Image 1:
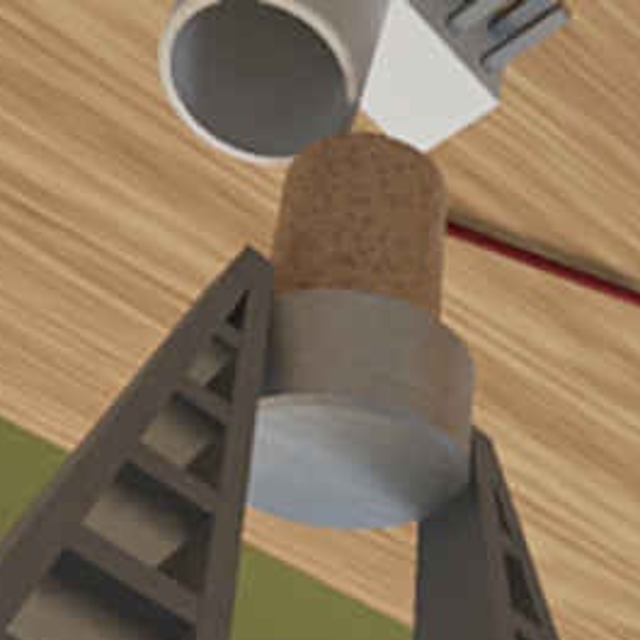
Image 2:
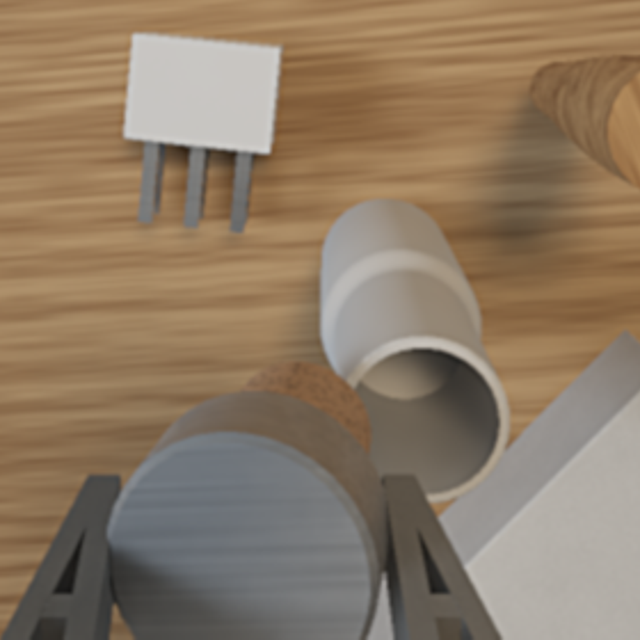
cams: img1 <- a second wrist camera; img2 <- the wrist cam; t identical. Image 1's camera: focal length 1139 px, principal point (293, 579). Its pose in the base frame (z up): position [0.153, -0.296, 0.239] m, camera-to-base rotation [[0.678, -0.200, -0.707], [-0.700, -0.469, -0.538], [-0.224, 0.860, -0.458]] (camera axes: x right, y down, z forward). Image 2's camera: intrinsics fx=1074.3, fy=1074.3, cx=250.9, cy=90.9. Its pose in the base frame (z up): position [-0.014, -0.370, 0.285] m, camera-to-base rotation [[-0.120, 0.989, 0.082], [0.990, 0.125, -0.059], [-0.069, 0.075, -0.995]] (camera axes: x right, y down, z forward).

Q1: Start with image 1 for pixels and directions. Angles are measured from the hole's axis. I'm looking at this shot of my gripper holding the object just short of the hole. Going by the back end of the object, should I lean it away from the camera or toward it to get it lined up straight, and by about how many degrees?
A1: Toward the camera, 4°
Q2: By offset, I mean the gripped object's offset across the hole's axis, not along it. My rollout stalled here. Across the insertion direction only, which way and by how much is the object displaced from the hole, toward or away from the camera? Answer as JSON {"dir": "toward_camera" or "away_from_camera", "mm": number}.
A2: {"dir": "away_from_camera", "mm": 7.9}
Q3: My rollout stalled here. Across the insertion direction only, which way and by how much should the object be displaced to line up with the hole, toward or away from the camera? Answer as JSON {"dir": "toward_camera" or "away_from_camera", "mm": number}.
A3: {"dir": "toward_camera", "mm": 7.9}
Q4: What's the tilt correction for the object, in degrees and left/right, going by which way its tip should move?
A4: 7° right
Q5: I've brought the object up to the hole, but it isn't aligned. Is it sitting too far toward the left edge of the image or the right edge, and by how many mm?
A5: The right edge, 18.9 mm
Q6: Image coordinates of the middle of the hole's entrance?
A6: (257, 83)
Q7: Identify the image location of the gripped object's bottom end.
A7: (364, 193)
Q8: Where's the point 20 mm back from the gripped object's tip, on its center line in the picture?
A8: (351, 306)
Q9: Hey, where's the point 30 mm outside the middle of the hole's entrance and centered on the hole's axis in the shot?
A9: (201, 240)
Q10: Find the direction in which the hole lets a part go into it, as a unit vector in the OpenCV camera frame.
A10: [0.22, -0.86, 0.46]
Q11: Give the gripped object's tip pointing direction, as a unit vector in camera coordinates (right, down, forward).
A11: [0.11, -0.92, 0.39]
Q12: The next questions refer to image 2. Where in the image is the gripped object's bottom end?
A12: (299, 431)
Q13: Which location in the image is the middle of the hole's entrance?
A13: (423, 421)
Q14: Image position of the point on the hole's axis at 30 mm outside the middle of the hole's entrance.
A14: (442, 503)
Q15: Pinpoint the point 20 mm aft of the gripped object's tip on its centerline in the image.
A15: (277, 482)
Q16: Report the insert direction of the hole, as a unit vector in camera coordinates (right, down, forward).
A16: [0.07, -0.07, 0.99]
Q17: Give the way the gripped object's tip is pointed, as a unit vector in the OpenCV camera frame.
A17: [0.21, -0.07, 0.98]
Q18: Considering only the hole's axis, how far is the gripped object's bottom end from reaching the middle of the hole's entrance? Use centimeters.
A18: 0.45 cm
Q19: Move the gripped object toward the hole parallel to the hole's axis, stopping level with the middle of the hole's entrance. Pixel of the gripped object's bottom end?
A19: (300, 420)
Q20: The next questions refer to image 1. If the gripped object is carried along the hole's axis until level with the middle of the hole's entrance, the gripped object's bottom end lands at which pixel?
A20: (370, 171)
